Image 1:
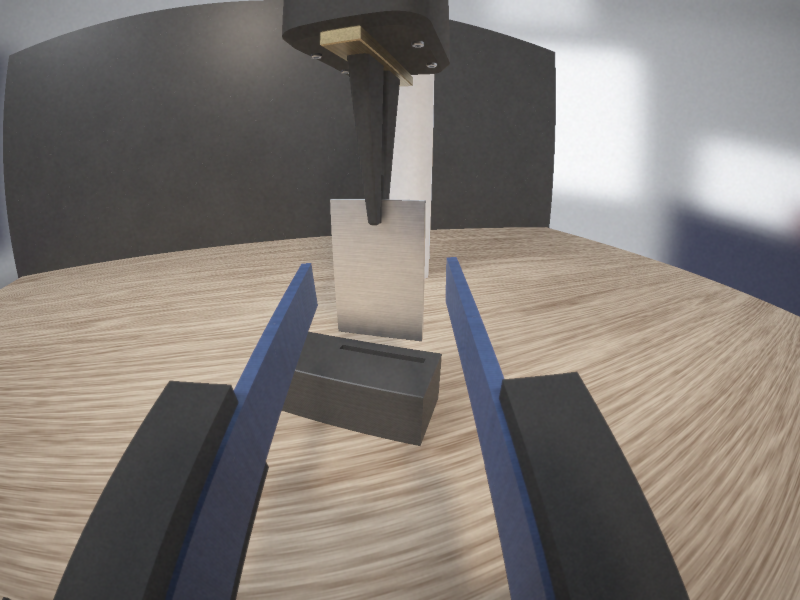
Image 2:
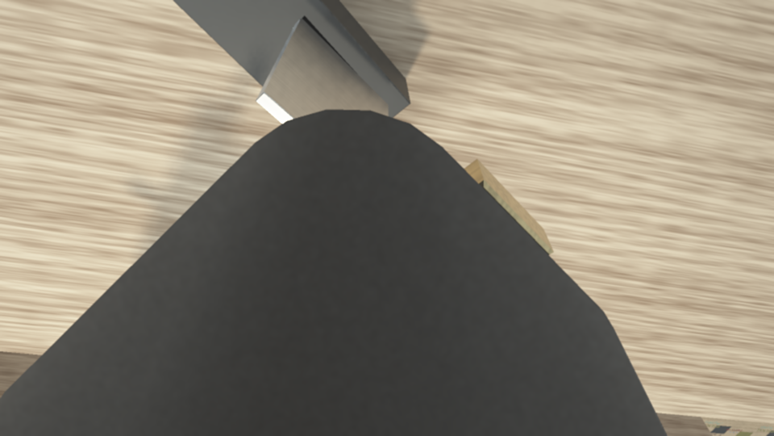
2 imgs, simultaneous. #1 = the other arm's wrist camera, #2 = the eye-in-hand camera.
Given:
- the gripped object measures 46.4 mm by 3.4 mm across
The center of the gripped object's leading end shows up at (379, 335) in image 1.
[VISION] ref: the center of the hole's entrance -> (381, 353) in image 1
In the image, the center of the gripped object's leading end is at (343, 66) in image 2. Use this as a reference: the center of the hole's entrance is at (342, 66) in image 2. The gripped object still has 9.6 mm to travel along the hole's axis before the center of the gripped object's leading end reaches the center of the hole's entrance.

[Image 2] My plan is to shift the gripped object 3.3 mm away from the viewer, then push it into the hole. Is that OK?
No. Twist the gripped object 3° clockwise, as seen from its rear end. Then make that move, and slide it straight in.
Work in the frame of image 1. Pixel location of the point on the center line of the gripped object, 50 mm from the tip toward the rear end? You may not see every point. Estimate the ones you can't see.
(377, 243)
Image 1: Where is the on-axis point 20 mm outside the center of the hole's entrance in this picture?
(381, 319)
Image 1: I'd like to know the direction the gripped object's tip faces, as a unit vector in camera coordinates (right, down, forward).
[0.00, 0.93, 0.36]
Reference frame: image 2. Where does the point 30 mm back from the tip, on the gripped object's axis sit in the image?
(338, 96)
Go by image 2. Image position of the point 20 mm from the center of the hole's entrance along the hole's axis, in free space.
(340, 83)
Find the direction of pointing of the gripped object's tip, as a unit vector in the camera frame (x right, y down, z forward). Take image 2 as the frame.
[-0.01, -0.59, 0.81]
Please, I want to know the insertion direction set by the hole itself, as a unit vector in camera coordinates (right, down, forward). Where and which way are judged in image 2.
[-0.04, -0.58, 0.81]
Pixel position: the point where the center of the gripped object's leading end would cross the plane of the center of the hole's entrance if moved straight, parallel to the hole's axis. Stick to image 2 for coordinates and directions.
(344, 58)
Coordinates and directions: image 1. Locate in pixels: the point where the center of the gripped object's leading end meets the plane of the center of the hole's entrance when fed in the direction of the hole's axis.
(379, 350)
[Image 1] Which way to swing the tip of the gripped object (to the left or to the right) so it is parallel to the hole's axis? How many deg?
left, 1°
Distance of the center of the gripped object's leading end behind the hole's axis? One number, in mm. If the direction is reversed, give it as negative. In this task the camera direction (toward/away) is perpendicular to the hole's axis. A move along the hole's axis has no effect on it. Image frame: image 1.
3.3
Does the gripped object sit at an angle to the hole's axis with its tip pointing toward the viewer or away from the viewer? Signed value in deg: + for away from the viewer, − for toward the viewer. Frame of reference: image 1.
1
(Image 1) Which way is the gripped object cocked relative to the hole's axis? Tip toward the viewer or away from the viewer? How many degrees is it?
away, 1°
